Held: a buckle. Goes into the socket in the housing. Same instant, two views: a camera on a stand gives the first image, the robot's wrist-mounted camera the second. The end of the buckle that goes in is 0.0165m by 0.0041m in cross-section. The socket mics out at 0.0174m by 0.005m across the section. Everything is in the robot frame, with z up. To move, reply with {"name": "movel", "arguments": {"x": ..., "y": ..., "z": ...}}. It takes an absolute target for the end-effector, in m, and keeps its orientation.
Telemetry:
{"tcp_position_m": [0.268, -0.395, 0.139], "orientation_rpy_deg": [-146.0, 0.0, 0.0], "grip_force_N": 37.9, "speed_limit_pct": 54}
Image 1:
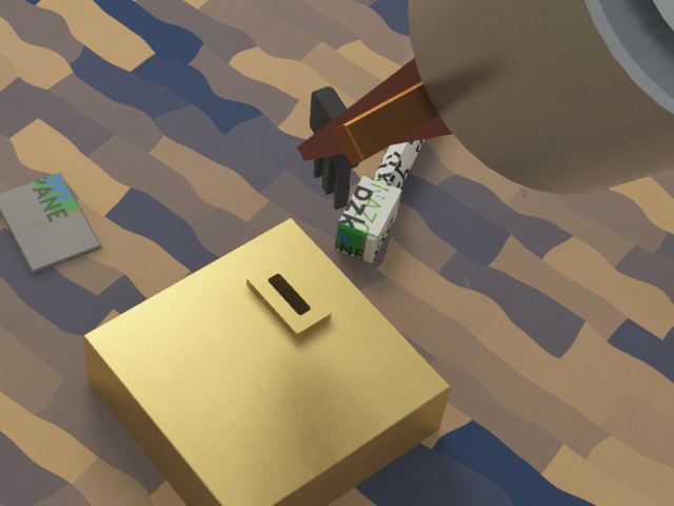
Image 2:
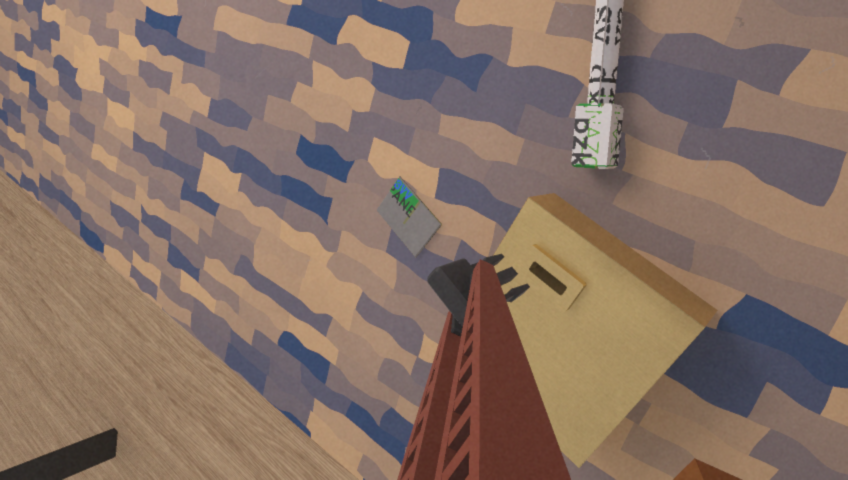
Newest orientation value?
[-146.0, 0.0, 0.0]
